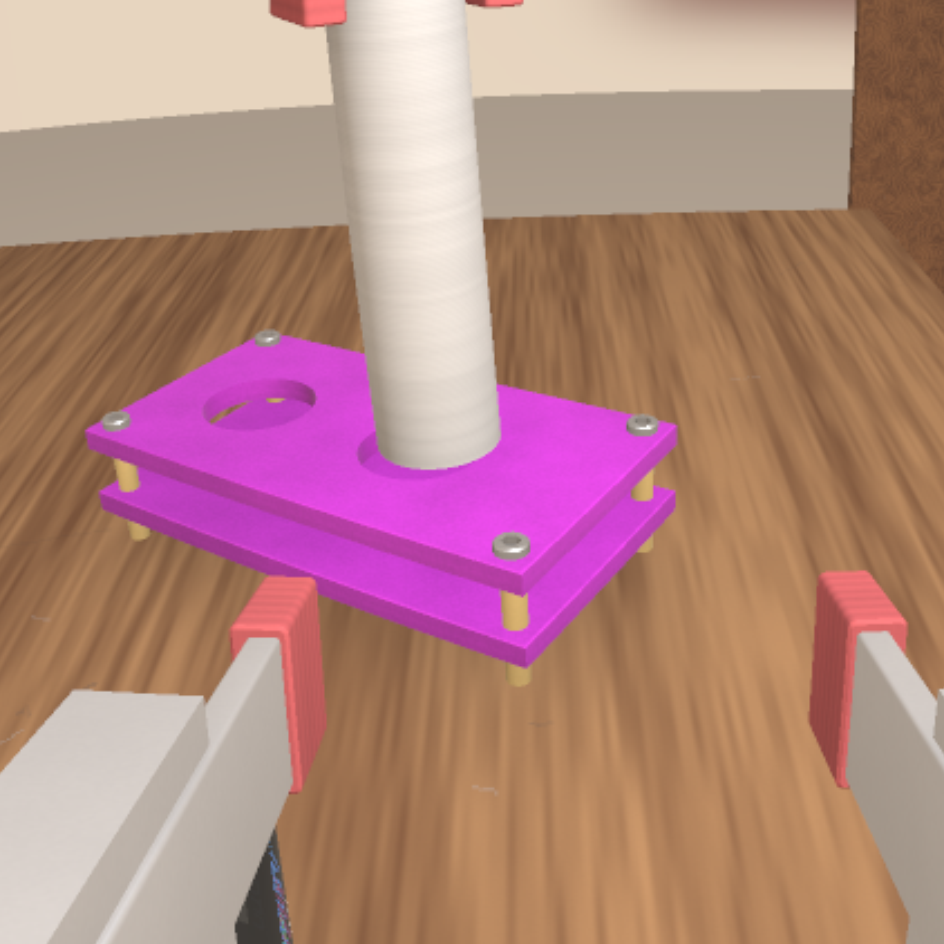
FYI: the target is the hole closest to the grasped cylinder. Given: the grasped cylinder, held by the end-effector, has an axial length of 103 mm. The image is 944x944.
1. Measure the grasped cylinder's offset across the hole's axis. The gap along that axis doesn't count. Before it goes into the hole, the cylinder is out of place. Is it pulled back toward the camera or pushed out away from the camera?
Pushed out

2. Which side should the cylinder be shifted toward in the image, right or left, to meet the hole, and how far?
Left, 4 mm

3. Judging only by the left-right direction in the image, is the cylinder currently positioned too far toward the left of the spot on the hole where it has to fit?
No

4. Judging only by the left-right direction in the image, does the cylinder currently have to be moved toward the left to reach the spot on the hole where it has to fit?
Yes

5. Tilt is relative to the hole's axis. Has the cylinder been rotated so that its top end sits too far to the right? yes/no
no
